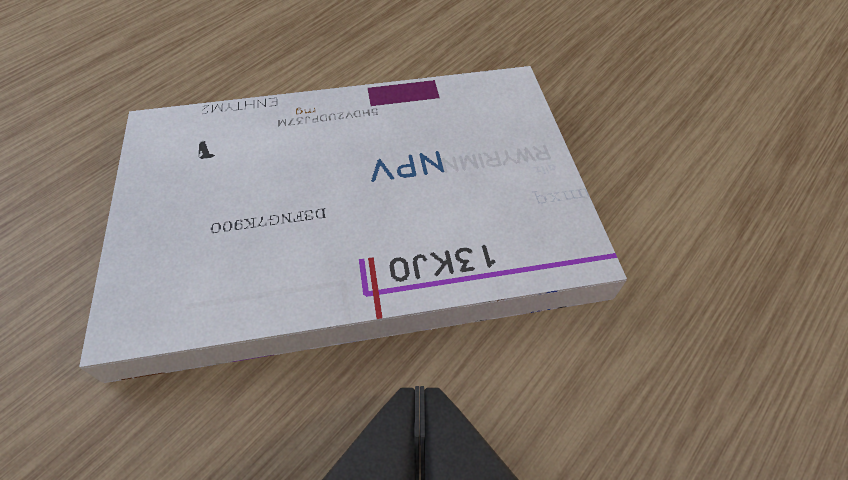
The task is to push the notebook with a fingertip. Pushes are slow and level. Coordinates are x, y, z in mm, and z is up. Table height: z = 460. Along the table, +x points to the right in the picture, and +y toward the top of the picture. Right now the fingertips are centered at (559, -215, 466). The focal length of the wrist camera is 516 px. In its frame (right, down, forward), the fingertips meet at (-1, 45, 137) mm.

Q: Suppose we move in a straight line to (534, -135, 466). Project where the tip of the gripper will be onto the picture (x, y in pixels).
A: (348, 178)

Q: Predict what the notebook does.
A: It slides along with almost no turn.

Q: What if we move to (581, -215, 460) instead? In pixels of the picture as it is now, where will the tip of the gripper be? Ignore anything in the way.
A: (499, 416)
